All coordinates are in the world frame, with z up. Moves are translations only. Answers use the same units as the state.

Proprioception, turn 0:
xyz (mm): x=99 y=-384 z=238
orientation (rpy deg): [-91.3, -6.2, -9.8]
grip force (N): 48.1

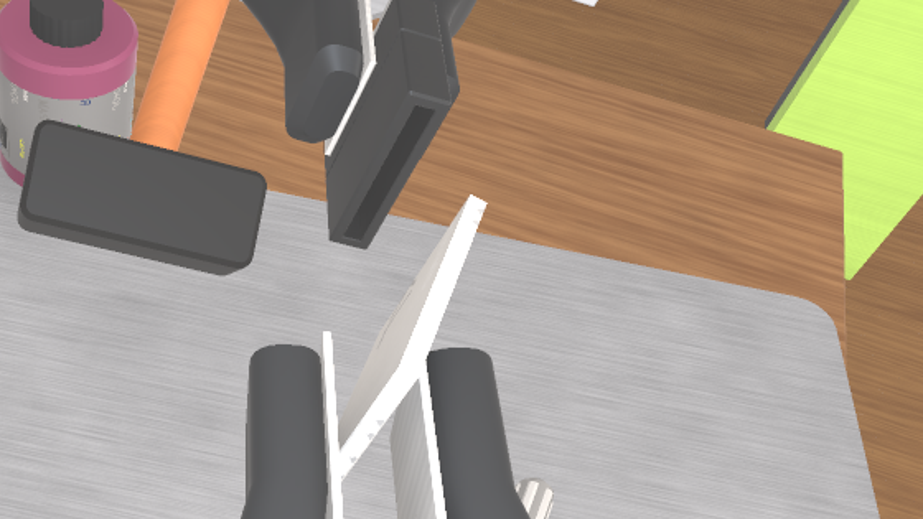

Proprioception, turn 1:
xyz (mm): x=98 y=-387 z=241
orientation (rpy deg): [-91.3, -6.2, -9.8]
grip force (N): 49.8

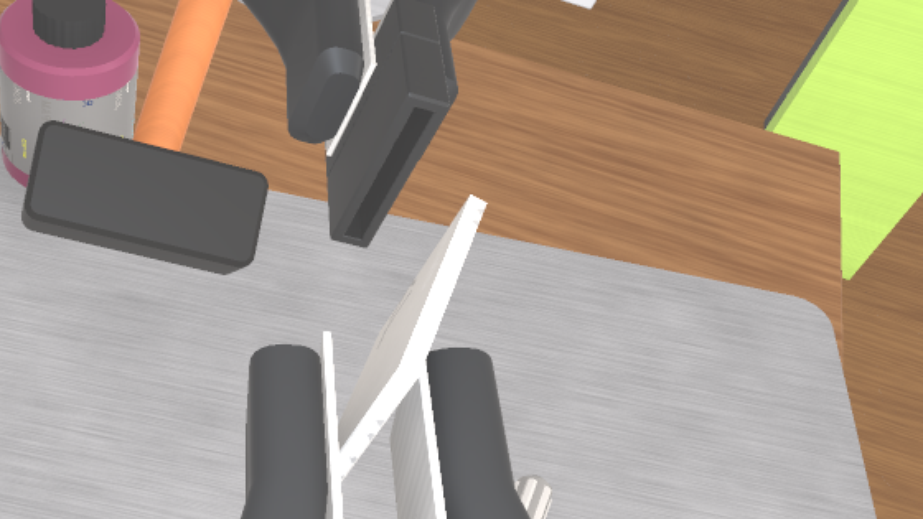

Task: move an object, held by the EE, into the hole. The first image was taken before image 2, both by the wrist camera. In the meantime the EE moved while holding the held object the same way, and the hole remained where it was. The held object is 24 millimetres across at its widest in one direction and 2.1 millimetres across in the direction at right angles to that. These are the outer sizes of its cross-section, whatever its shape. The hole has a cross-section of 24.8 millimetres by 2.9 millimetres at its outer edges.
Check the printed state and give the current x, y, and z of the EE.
x=98 y=-387 z=241
